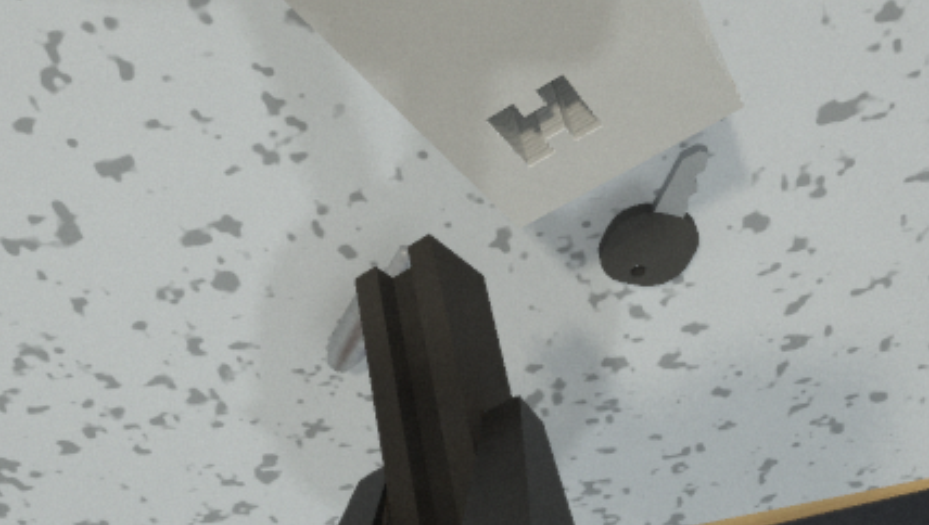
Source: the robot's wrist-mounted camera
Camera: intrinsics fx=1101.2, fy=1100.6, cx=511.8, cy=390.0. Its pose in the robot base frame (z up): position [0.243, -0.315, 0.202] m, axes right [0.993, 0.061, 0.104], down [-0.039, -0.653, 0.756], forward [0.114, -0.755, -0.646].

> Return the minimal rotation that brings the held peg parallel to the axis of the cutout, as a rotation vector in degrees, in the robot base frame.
[1, 0, 0]
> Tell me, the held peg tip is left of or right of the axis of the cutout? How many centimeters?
left, 2.50 cm
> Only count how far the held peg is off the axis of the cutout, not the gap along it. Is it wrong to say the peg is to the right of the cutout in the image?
Yes
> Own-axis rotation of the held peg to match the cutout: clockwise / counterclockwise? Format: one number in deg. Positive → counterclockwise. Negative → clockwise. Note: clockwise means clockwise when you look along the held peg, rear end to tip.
-3
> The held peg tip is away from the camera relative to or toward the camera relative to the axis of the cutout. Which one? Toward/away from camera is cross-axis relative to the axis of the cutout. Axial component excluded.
toward
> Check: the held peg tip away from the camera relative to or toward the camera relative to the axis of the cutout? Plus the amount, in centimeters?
toward, 1.24 cm
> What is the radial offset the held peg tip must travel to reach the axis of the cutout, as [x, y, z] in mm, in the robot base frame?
[27.0, -6.0, -3.9]
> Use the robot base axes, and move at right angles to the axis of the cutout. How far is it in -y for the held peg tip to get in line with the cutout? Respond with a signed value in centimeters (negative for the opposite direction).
0.60
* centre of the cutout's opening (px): (545, 123)
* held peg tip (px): (419, 272)
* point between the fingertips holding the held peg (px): (449, 446)
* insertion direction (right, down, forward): [-0.20, -0.84, 0.51]
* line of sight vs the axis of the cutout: 47 deg
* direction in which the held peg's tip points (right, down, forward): [-0.19, -0.83, 0.52]
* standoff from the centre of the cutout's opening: 3.38 cm
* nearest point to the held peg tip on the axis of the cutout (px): (592, 278)
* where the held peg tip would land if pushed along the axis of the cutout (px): (386, 108)
